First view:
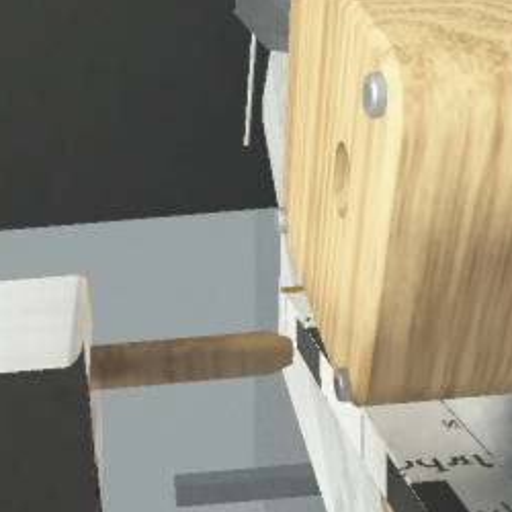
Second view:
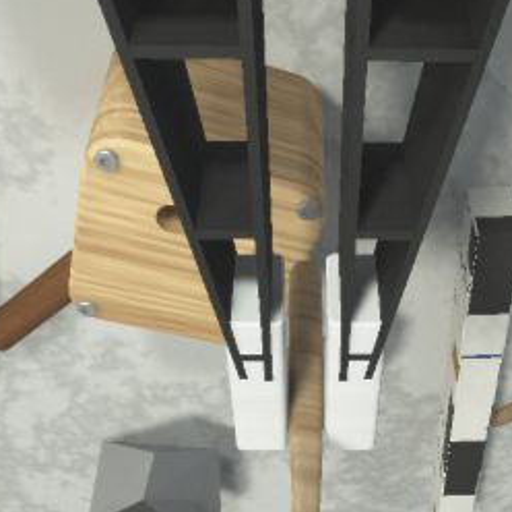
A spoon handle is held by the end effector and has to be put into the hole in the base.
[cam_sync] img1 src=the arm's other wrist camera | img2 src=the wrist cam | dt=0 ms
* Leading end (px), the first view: (291, 351)
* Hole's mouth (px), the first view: (341, 180)
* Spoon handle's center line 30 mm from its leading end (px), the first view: (115, 366)
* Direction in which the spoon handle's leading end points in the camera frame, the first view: [1.00, -0.08, 0.01]
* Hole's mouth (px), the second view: (179, 220)
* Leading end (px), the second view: (305, 265)
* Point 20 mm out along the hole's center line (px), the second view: (171, 275)
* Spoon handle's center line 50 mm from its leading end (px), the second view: (305, 422)
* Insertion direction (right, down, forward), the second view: [-0.03, -0.78, 0.62]
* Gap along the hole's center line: 0.61 cm
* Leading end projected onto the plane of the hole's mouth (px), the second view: (305, 249)
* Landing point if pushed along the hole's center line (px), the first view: (327, 348)

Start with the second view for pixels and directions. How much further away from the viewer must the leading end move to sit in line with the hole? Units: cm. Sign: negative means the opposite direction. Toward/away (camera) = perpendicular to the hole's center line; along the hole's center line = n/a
-0.52

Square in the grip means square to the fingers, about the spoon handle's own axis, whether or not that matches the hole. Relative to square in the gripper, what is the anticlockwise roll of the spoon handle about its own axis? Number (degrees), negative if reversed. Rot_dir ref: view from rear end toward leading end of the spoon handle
-15

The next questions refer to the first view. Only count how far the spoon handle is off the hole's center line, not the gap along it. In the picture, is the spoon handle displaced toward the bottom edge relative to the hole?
Yes

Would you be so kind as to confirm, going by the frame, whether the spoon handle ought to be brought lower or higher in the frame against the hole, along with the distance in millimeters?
Higher, 26.1 mm
